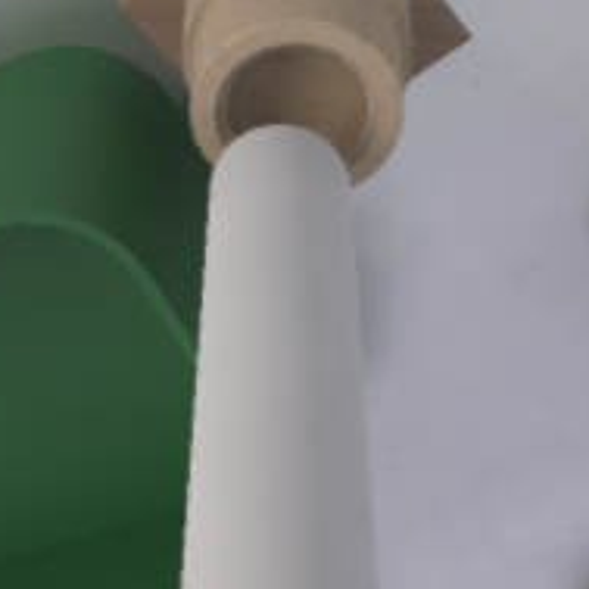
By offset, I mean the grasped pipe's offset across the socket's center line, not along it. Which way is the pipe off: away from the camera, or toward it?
away

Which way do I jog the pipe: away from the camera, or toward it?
toward

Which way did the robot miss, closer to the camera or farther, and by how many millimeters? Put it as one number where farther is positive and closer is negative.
+7.8 mm

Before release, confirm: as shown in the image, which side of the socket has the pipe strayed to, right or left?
Left

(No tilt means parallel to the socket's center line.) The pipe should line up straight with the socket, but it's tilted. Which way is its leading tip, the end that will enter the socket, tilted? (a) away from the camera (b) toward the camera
a

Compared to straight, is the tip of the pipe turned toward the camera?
No

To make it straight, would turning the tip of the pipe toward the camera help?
Yes
